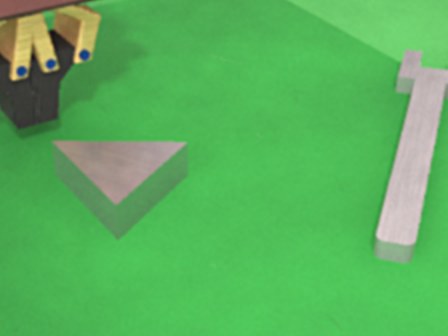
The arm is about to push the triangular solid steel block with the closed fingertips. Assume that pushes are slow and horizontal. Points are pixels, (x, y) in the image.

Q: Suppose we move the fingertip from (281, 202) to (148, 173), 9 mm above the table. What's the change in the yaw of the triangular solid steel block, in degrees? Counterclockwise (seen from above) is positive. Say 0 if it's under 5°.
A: 13
